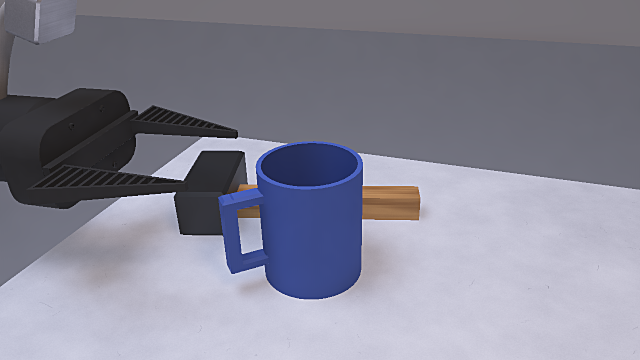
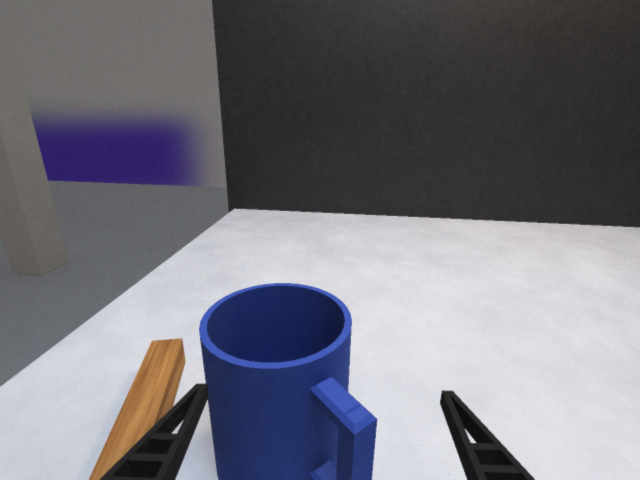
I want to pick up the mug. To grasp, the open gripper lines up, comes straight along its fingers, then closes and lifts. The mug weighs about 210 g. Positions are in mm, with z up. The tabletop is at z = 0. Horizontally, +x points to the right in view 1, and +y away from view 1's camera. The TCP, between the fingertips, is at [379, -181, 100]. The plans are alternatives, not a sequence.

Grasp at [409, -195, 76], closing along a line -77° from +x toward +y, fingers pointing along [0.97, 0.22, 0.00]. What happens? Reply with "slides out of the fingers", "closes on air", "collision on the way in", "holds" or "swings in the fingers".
holds

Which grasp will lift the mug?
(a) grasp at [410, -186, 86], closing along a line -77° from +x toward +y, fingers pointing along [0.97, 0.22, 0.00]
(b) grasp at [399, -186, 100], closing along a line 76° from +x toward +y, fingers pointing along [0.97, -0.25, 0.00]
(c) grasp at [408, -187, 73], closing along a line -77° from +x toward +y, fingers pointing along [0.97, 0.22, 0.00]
(c)

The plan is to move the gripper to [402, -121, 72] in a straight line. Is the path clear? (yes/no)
yes
